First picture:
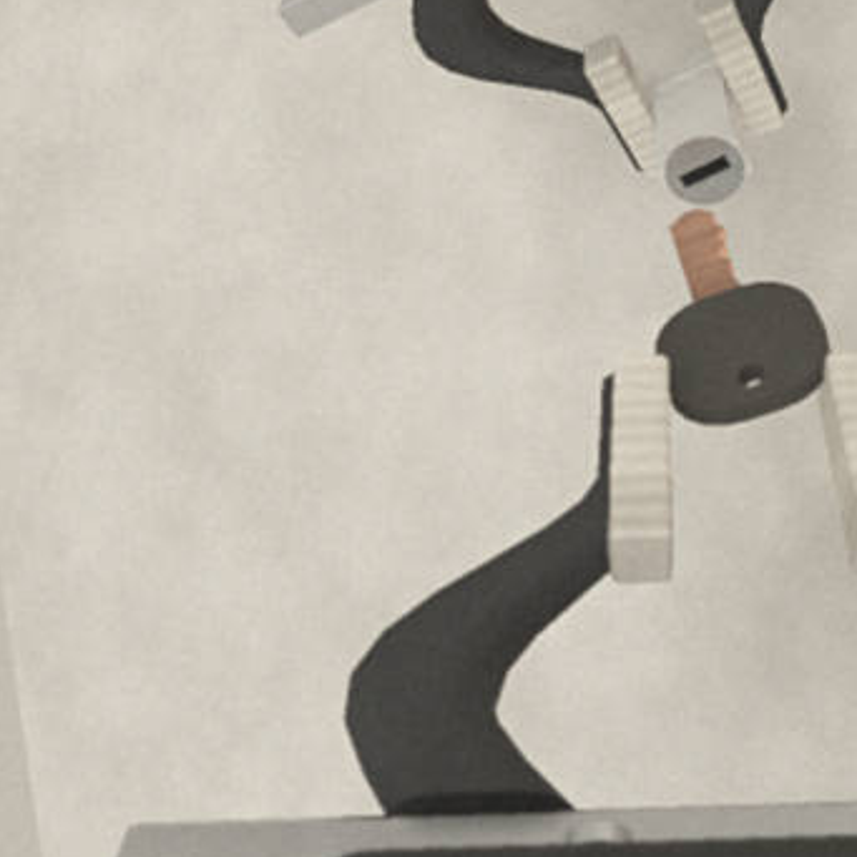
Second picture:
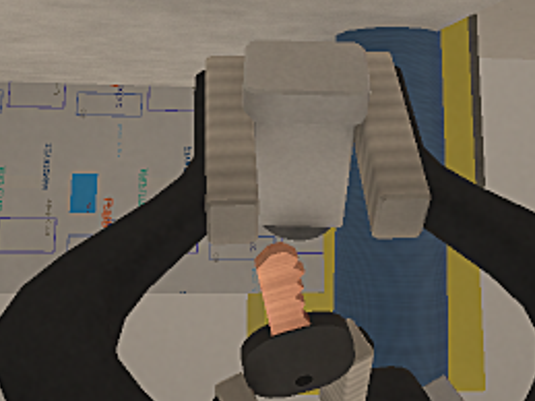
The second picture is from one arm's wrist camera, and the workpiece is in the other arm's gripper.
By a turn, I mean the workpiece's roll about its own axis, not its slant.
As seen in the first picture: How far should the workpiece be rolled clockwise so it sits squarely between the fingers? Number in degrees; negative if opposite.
+16

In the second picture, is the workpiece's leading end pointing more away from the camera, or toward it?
Toward

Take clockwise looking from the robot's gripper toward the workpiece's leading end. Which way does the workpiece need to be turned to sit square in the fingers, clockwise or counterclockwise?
Clockwise

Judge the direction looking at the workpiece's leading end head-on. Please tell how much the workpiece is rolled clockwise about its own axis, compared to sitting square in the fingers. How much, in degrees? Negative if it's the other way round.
+16
